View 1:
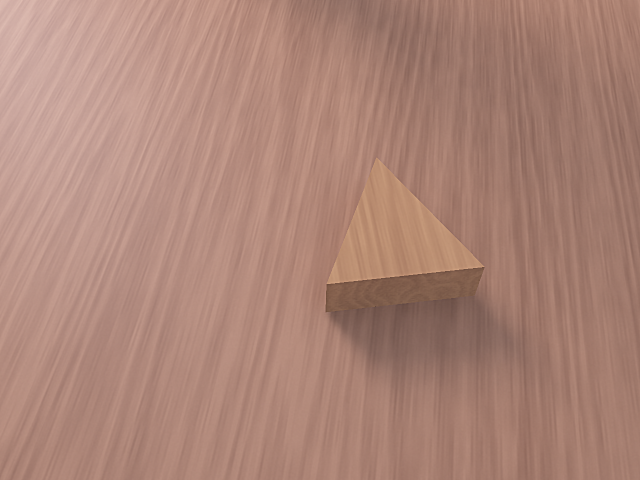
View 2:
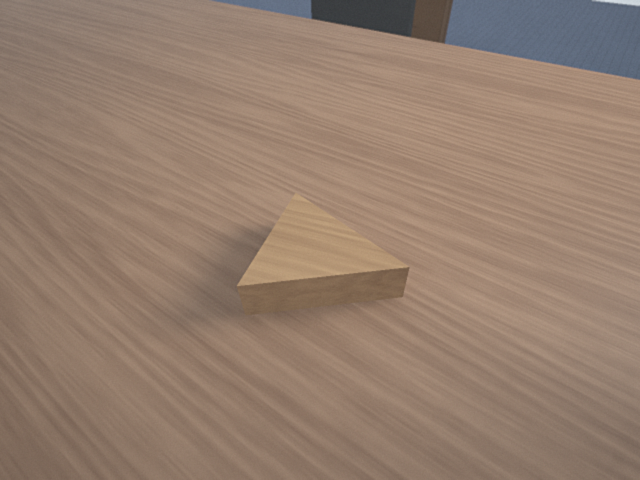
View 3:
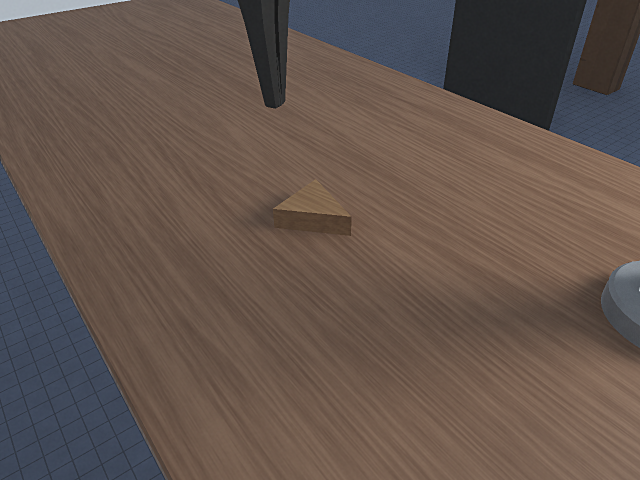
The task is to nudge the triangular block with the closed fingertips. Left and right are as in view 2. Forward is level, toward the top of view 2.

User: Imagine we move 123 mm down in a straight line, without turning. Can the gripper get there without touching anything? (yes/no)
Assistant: yes
